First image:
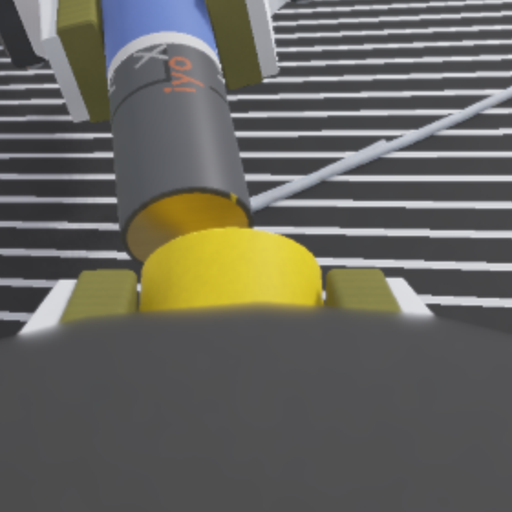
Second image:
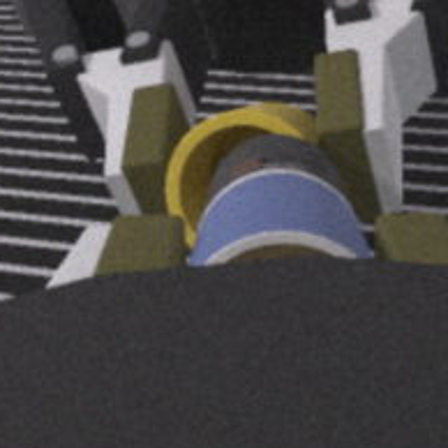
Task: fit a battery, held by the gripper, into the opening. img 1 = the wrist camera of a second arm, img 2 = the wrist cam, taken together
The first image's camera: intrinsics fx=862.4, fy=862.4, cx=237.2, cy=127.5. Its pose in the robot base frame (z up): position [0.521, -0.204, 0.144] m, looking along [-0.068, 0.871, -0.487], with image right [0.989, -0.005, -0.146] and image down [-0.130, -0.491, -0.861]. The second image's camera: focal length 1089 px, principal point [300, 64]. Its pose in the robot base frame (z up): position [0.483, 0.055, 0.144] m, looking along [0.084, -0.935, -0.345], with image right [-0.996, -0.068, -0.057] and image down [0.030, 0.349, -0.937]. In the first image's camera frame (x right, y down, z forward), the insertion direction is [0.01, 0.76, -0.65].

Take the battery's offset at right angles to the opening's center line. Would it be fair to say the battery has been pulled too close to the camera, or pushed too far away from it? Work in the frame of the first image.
pushed
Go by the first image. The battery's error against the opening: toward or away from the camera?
Away
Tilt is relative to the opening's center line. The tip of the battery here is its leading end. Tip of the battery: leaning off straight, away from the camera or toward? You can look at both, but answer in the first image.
Toward
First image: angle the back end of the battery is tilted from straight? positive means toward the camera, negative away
-5.0°
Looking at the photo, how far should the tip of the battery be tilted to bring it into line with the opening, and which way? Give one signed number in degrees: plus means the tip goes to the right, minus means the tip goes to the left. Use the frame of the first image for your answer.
-8.1°
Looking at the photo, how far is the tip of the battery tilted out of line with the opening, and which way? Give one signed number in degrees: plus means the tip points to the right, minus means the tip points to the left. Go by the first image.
8.1°
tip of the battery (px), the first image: [188, 233]
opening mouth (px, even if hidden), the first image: [231, 276]
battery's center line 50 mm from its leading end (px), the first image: [158, 34]
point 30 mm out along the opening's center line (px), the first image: [229, 122]
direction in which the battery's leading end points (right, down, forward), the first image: [0.16, 0.70, -0.70]
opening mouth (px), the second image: [243, 190]
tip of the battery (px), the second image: [276, 200]
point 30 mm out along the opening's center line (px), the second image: [204, 217]
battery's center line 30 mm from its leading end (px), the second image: [278, 244]
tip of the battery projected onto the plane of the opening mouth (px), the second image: [284, 193]
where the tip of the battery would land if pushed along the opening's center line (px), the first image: [186, 281]
